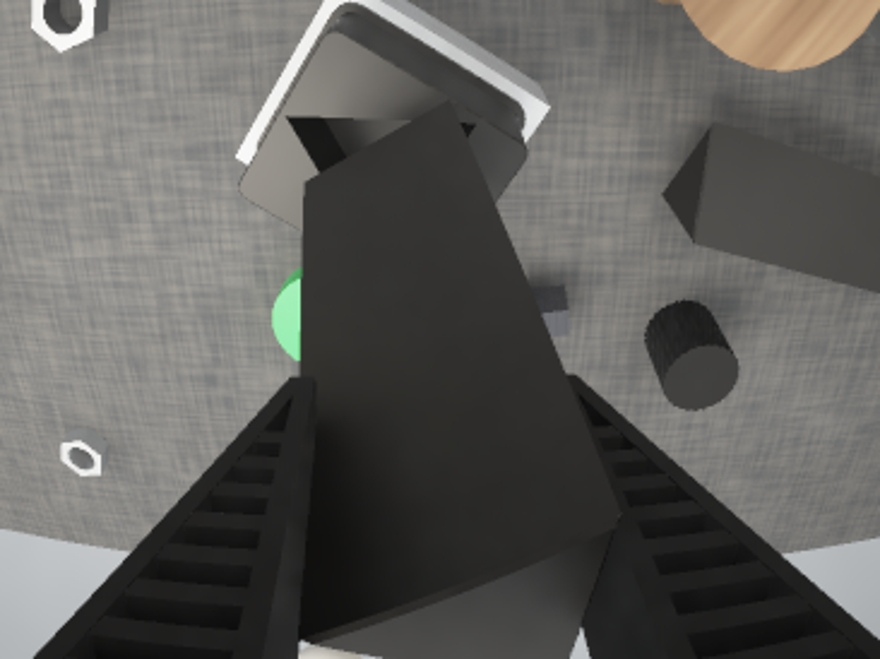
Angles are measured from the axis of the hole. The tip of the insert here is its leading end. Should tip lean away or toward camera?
away
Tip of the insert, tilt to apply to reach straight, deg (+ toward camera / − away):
-4°
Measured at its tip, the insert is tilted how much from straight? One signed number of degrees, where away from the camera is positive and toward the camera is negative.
-4°
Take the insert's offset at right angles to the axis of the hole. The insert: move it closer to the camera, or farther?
Farther
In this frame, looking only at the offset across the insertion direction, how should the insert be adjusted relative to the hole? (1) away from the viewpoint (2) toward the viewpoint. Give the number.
1
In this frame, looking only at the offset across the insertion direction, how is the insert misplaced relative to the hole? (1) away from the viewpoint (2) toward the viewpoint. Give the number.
2
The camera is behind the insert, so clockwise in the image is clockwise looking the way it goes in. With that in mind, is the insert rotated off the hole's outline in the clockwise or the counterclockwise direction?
It's rotated off in the counterclockwise direction.
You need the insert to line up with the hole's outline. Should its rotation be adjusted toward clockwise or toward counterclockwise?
It should be adjusted toward clockwise.
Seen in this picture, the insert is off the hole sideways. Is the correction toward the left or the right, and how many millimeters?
Toward the left, 4 mm
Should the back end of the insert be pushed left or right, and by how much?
Left, 10°
